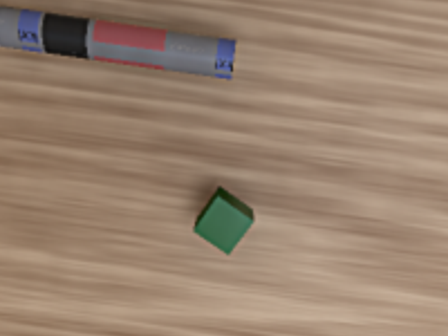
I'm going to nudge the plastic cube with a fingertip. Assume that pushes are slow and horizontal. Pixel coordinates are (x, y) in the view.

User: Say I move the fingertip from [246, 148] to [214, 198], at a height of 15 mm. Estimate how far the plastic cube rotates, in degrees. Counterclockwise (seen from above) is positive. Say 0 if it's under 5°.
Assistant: 38
